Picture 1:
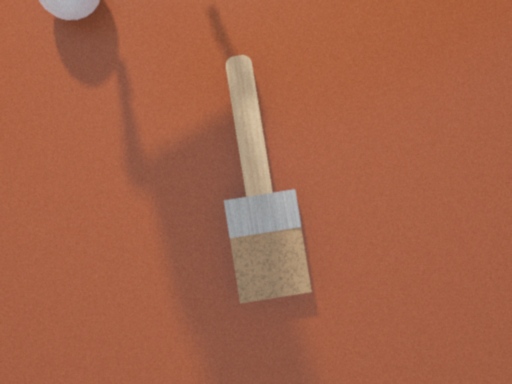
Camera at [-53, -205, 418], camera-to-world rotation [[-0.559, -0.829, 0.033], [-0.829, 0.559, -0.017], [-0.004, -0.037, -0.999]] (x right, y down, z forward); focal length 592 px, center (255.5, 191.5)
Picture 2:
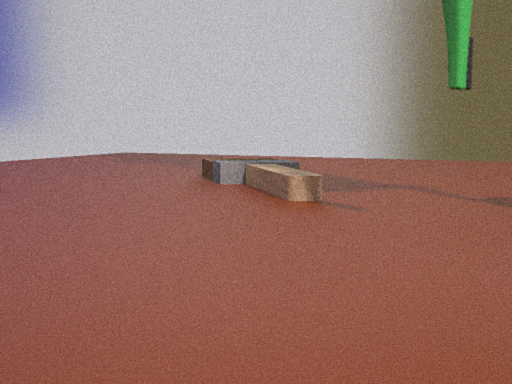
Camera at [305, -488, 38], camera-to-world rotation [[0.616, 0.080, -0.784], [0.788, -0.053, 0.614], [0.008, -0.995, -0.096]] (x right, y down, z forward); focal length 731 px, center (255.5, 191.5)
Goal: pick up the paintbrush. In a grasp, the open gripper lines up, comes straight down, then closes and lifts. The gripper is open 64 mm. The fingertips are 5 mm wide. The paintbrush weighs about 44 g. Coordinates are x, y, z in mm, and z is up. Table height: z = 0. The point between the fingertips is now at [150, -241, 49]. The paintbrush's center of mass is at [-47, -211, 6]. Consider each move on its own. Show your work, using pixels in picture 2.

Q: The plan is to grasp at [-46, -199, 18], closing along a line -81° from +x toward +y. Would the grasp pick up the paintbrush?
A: Open fingertips: [238, 155] and [306, 152]
Their height above the table: 18 mm
Way in: clear.
Between the pads: nothing. They close 5 mm short of it.
Answer: No.

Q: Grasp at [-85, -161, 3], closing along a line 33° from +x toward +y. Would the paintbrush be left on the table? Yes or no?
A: Open fingertips: [237, 171] and [325, 173]
Their height above the table: 3 mm
Way in: clear.
The fingers overlap it by 9 mm from their tips.
They meet a corner or a slope.
That's too steep for friction to hold.
Answer: Yes
